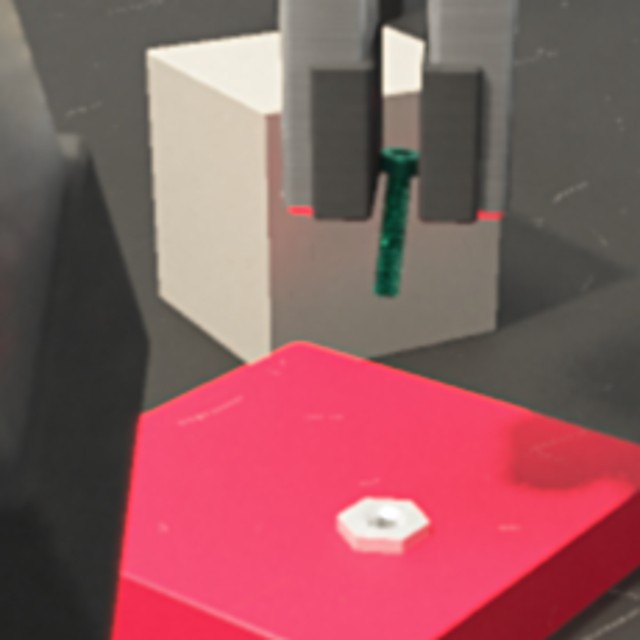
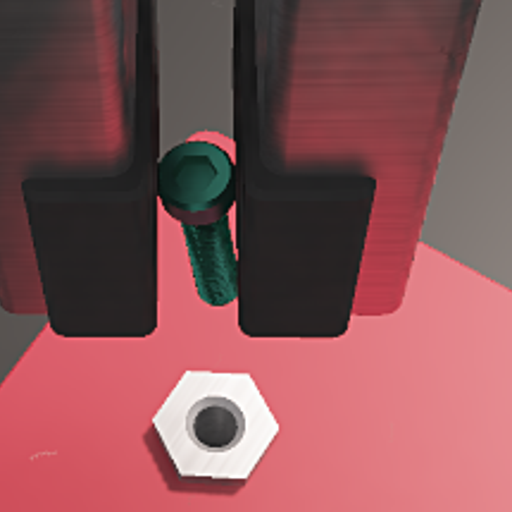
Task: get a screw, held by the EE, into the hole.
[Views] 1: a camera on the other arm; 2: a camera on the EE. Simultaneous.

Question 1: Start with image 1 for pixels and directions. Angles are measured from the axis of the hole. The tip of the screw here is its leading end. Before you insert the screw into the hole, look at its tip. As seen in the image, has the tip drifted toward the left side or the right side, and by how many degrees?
The left side, 6 degrees
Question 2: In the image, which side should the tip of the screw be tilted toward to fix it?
Right
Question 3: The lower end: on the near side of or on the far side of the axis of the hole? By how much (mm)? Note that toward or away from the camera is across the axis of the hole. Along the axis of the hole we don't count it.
Far side, 1.1 mm
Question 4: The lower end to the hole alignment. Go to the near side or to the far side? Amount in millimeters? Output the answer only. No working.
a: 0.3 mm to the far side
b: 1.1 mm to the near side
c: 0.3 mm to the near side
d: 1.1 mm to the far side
b
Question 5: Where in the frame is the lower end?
(385,293)
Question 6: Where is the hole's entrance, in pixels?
(383,518)
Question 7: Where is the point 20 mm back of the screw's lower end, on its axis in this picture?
(400,161)
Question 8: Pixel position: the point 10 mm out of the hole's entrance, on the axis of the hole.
(384,461)
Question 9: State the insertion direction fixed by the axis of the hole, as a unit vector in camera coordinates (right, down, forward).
[0.00, 0.89, 0.46]
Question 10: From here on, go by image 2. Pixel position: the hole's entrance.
(215,423)
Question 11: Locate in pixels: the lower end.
(218,287)
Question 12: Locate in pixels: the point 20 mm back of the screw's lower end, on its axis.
(196,180)
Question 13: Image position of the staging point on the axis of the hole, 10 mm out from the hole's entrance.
(216,389)
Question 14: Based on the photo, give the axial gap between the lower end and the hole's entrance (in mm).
36.8 mm
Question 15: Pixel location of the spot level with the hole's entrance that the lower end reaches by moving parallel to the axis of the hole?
(215,433)
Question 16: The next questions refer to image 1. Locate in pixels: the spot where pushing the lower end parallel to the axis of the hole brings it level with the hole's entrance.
(384,515)
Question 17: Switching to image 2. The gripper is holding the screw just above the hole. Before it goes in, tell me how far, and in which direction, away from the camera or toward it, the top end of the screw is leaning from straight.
2 degrees, toward the camera
